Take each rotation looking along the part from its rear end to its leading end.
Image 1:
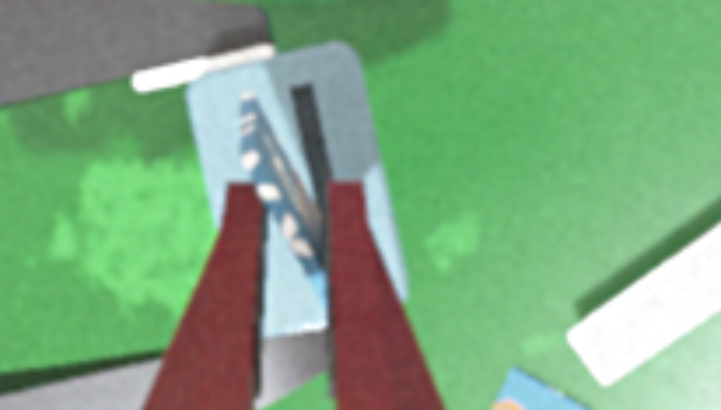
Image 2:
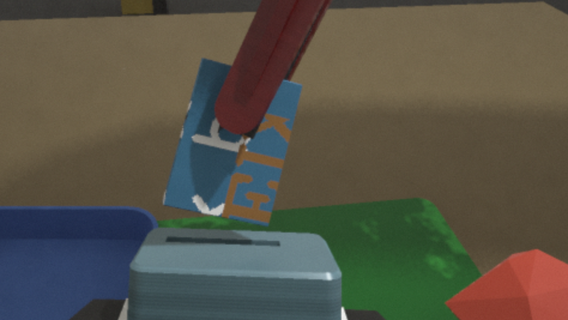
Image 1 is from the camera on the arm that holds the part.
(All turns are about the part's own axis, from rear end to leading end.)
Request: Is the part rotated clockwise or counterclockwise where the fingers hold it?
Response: counterclockwise
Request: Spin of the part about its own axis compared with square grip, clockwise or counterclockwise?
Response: counterclockwise
